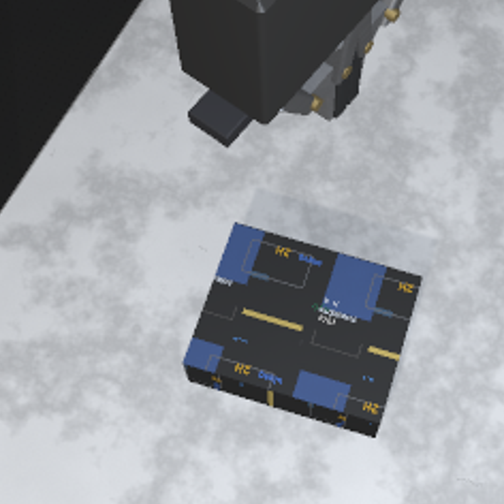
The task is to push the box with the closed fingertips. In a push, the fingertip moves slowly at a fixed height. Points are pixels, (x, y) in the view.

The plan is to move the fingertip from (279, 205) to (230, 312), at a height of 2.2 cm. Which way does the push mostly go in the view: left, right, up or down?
down

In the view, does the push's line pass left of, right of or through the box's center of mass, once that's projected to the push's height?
Left of it

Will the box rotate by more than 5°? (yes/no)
yes
